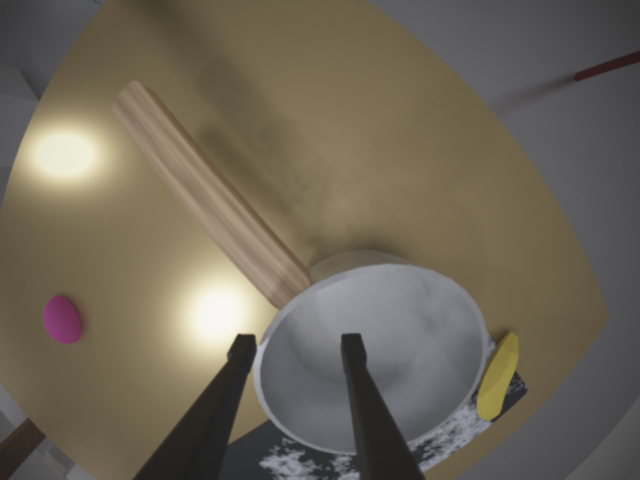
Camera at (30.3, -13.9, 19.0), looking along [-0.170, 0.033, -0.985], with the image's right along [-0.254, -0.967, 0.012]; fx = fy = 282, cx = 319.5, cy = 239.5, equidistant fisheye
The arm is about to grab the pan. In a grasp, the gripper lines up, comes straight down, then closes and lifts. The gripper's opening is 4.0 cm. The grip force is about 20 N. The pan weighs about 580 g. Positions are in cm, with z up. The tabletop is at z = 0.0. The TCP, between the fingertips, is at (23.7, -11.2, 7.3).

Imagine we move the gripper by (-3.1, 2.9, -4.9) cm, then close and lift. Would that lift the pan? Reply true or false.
true

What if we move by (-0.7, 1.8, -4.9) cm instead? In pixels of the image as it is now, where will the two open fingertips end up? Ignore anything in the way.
(248, 318) and (309, 319)

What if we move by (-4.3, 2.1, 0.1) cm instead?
(249, 412) and (321, 414)

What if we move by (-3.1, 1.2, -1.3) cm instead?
(261, 378) and (331, 379)

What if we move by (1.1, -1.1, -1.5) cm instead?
(276, 305) and (354, 303)

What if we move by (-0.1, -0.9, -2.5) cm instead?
(280, 318) and (352, 317)

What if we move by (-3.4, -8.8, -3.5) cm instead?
(420, 326) and (473, 319)
